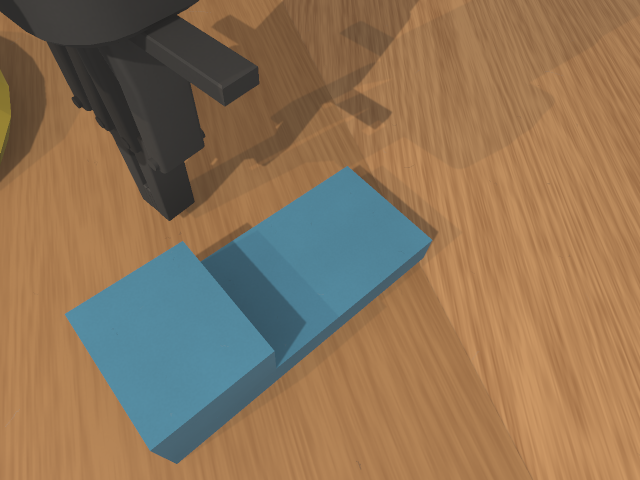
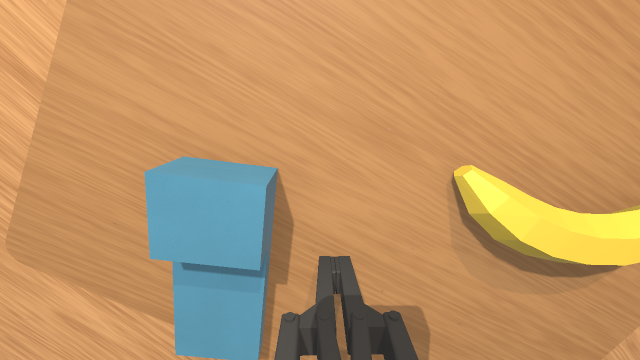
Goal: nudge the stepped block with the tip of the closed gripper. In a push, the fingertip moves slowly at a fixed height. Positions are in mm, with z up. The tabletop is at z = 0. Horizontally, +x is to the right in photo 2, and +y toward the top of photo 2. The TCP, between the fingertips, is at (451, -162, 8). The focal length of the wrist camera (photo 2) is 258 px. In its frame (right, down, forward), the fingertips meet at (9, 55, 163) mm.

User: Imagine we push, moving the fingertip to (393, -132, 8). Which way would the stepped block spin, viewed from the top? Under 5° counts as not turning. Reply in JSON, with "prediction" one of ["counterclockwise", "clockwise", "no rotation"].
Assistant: {"prediction": "counterclockwise"}

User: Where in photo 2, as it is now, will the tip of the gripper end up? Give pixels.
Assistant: (237, 223)

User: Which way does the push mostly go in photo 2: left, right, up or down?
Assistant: left

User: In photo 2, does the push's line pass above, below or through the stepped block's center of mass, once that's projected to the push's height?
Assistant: Above it
